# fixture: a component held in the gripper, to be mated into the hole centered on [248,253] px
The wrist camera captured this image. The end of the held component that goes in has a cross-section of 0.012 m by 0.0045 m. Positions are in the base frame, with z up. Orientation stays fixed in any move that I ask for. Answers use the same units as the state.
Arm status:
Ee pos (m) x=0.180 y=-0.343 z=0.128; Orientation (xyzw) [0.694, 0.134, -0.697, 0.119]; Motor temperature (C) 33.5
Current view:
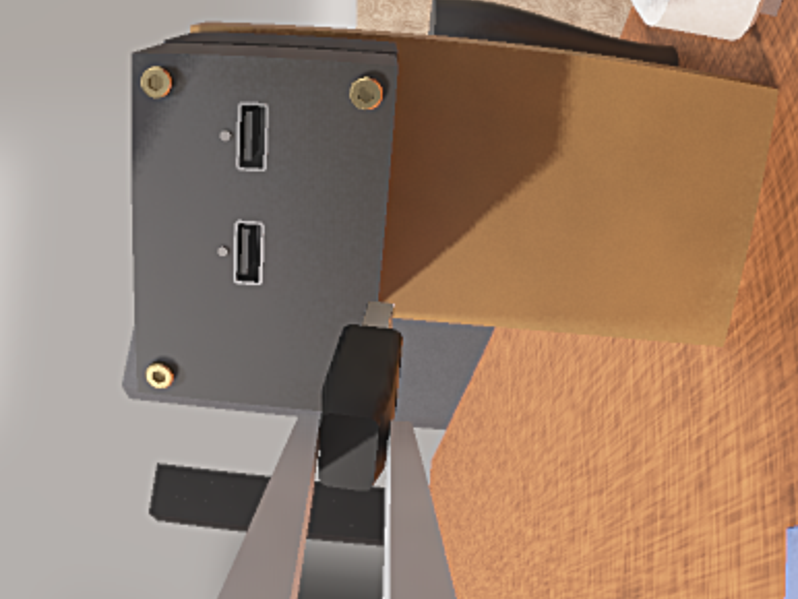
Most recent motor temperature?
33.5 C
